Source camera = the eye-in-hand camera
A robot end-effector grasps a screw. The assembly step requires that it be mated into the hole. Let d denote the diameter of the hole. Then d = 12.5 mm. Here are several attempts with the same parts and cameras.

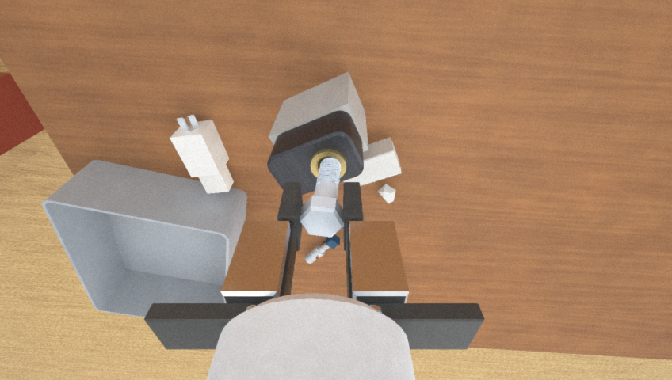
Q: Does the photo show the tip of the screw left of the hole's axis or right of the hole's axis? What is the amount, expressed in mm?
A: Right, 1.3 mm

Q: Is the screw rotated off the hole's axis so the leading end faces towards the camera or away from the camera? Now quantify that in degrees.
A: Towards, 2°

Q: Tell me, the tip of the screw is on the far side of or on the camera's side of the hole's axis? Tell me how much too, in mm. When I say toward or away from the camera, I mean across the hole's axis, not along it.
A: Camera's side, 1.3 mm

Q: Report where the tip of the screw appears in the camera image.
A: [330, 165]

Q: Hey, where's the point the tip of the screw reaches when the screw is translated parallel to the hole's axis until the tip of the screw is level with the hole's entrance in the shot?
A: [330, 165]

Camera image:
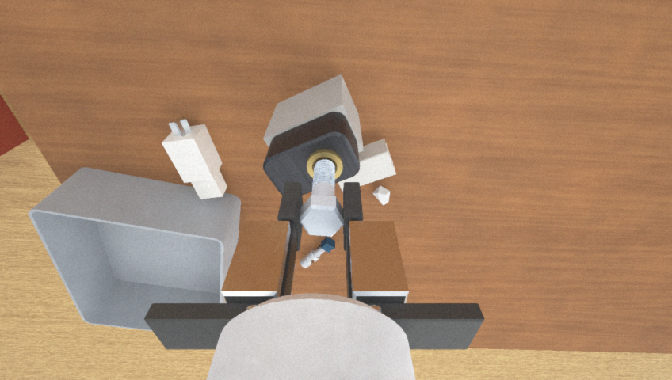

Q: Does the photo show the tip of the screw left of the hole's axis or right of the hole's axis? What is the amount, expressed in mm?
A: 0.0 mm

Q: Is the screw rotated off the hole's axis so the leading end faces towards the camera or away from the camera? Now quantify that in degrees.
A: 0°

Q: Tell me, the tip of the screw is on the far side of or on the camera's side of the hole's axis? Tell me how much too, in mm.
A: 0.0 mm

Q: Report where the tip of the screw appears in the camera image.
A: [324, 167]

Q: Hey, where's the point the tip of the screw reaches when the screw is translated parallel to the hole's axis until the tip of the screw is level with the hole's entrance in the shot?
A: [324, 167]

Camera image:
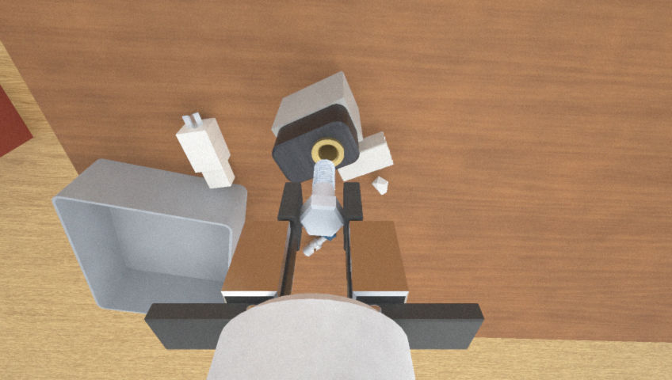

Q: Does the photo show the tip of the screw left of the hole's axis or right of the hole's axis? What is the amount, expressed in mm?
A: Left, 1.5 mm

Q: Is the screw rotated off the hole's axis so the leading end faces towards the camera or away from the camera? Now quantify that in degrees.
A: 0°

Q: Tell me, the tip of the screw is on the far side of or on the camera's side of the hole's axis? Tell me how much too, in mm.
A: Camera's side, 3.3 mm

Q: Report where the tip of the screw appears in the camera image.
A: [324, 167]

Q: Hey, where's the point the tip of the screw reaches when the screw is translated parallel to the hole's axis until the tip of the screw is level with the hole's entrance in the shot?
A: [325, 149]

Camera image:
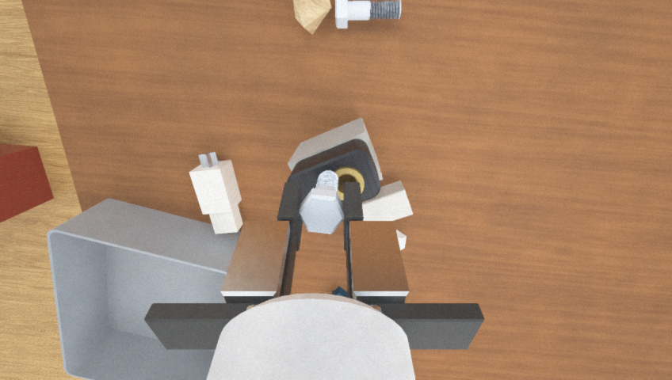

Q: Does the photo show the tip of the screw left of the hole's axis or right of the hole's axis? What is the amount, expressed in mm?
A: Left, 10.9 mm

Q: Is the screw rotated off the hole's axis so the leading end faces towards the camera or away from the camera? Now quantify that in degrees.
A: 0°

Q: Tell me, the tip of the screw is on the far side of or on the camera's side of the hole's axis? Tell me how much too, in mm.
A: Camera's side, 2.0 mm

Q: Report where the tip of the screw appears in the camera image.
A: [328, 179]

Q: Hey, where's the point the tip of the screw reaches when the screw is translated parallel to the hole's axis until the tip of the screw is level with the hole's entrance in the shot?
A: [328, 179]

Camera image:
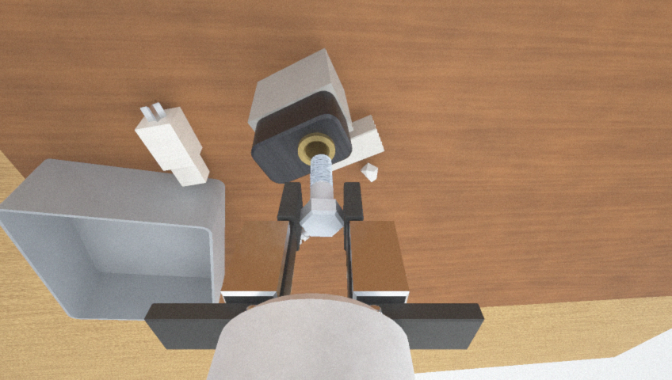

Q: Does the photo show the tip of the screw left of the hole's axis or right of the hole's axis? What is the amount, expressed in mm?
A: Right, 2.1 mm

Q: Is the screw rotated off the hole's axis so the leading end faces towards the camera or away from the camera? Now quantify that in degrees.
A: Towards, 2°

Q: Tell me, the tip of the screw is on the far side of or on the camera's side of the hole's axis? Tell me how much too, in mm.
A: Far side, 6.4 mm

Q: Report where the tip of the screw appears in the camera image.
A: [321, 162]

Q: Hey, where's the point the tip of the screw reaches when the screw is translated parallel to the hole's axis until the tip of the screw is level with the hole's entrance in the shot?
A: [321, 160]

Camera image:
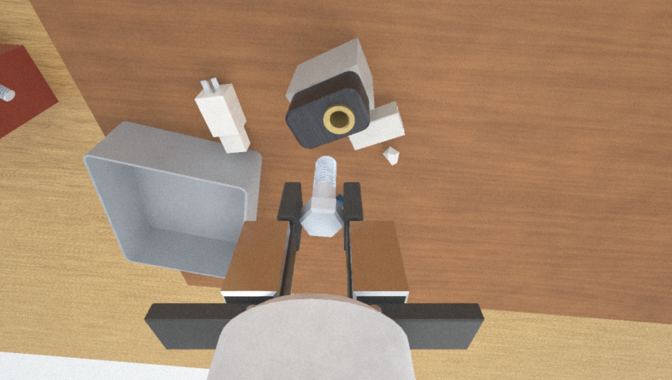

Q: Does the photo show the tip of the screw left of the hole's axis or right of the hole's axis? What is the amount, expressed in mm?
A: Left, 4.6 mm

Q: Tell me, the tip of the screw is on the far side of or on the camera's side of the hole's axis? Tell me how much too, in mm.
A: Far side, 4.8 mm

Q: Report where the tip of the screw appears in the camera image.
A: [326, 163]

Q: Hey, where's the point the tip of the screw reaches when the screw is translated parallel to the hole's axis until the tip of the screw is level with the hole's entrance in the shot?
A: [331, 126]

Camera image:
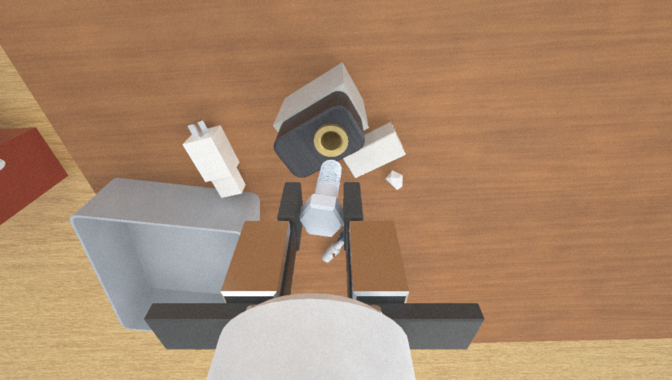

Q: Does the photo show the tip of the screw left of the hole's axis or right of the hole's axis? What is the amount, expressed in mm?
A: Right, 0.9 mm

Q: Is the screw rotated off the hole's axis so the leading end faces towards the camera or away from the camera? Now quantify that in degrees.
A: Towards, 3°

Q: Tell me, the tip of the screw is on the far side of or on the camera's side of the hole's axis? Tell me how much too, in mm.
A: Far side, 8.3 mm

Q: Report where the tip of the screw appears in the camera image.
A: [331, 168]

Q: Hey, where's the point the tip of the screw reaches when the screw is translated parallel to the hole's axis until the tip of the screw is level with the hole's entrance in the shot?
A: [331, 154]

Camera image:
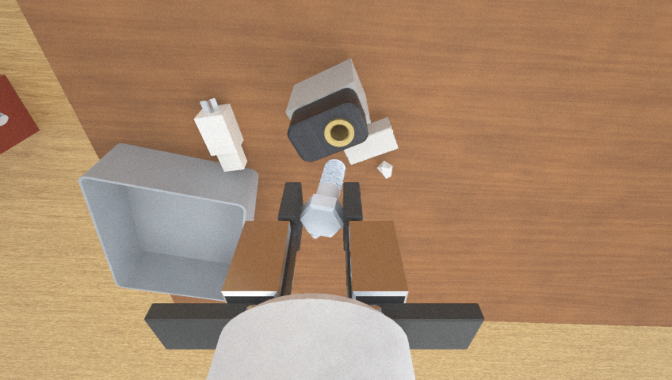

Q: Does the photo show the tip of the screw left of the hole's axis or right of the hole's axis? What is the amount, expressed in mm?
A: Left, 2.5 mm

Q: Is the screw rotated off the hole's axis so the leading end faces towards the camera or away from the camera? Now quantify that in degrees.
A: 0°

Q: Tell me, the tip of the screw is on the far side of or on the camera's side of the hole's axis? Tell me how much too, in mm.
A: Camera's side, 1.8 mm

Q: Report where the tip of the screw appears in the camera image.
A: [335, 167]

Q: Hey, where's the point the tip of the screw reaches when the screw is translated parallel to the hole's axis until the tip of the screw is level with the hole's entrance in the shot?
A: [335, 131]
